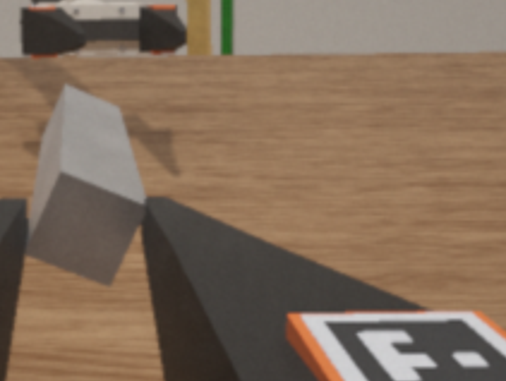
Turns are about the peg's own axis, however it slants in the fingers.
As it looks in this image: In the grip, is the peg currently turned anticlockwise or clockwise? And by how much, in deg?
Clockwise, 24 degrees

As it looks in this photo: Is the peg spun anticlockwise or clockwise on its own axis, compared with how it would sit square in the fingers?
Clockwise

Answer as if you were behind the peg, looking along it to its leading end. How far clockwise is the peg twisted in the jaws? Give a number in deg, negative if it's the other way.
24
